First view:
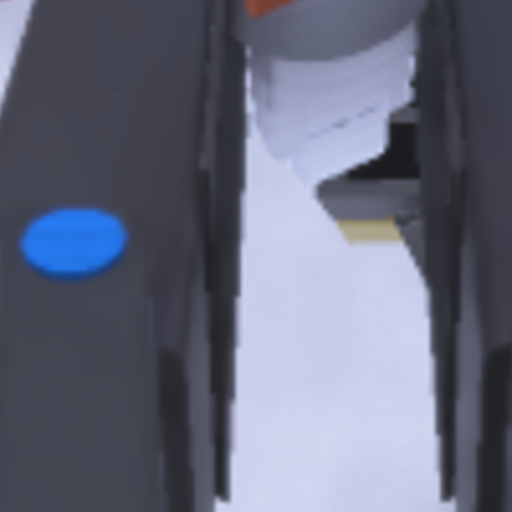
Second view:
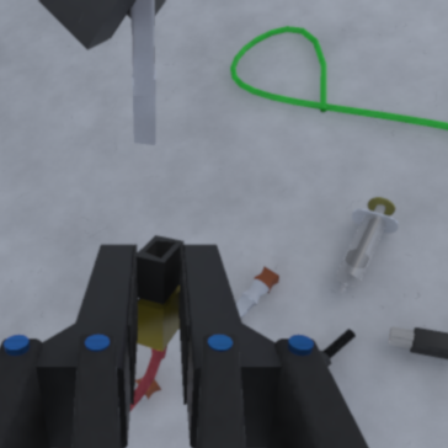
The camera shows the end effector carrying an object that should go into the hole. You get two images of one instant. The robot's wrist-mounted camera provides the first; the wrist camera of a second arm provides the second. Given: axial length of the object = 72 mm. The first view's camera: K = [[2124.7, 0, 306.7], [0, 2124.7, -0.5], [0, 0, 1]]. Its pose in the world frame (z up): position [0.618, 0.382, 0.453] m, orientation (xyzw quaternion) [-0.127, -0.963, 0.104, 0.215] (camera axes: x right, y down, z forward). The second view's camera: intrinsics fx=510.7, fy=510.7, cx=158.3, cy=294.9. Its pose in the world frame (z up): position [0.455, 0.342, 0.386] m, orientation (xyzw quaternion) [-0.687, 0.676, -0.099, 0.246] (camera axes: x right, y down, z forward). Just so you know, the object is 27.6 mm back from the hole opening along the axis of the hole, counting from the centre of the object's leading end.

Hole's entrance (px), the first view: (384, 152)
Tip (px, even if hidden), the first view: (332, 143)
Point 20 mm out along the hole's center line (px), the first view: (361, 105)
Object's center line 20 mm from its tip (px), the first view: (332, 72)
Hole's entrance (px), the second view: (159, 248)
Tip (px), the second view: (144, 137)
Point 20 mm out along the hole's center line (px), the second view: (160, 173)
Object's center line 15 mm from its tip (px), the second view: (144, 70)
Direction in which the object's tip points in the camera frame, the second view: [0.00, 0.76, 0.65]
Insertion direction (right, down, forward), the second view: [-0.01, 0.84, 0.54]
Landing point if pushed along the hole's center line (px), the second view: (145, 242)
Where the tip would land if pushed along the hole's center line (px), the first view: (368, 202)
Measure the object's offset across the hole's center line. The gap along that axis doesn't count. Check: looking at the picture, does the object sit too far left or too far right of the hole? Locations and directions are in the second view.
Too far left
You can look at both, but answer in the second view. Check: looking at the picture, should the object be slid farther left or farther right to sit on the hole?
Farther right
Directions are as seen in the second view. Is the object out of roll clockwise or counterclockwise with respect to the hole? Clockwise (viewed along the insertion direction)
Counterclockwise
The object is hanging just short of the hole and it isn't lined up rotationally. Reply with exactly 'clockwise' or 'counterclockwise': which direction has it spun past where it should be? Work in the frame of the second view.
counterclockwise
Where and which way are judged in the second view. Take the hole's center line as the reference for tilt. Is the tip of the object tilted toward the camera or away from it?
away
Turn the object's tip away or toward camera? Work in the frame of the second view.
toward
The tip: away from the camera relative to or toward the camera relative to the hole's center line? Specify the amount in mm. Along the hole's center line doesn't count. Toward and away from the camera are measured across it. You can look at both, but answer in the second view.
3 mm away
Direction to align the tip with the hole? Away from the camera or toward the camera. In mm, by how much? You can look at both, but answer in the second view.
3 mm toward
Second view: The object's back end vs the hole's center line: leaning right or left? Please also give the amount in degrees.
0 deg
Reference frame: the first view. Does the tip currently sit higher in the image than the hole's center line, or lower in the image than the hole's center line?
Lower
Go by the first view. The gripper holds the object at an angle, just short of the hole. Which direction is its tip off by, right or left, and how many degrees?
Left, 7 degrees
